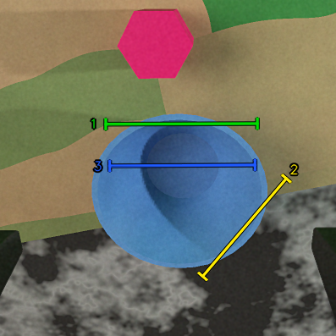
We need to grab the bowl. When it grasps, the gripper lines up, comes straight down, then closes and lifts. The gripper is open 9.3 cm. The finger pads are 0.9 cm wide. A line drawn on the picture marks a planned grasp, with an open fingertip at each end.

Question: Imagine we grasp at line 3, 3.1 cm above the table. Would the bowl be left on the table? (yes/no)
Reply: yes
